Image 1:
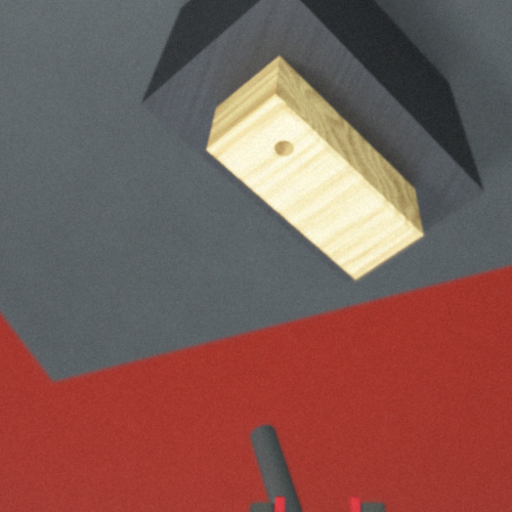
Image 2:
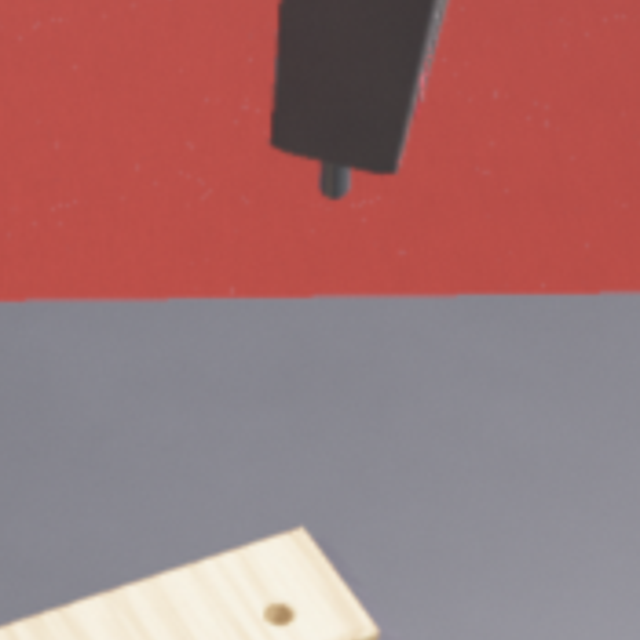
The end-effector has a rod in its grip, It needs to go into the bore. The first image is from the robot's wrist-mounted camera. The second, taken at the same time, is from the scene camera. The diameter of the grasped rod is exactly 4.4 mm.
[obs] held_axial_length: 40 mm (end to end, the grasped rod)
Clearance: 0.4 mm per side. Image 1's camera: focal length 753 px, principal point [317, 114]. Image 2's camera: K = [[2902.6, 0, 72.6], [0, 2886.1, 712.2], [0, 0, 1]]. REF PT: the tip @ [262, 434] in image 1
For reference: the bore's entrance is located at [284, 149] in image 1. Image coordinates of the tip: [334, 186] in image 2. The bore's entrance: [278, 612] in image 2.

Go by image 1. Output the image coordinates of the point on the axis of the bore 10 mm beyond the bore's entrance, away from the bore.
[282, 170]
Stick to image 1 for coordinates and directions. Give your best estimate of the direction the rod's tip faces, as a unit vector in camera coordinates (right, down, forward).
[-0.32, -0.48, 0.82]
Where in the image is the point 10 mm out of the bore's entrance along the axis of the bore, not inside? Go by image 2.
[284, 570]
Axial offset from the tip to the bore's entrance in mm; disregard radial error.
88 mm
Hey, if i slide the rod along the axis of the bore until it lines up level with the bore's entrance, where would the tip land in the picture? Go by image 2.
[277, 611]
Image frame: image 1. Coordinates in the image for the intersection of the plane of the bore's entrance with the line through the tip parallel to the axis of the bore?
[283, 150]
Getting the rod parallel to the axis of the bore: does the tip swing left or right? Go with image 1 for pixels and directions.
Right
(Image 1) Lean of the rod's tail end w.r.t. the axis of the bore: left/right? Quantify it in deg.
19 degrees right
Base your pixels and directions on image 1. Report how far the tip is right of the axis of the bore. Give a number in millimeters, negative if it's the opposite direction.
0
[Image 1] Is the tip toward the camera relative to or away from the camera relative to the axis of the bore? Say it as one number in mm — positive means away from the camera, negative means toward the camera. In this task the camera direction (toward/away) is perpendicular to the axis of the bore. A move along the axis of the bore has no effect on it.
0
